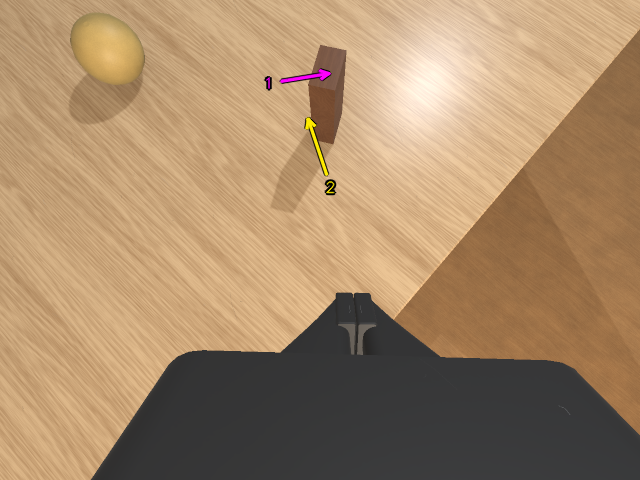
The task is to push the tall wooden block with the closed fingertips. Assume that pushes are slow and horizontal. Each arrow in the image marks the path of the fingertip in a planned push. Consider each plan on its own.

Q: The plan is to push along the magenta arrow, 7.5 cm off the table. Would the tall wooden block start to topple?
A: Yes.

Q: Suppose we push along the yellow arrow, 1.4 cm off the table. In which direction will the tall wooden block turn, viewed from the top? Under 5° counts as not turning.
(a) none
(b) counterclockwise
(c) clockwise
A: c
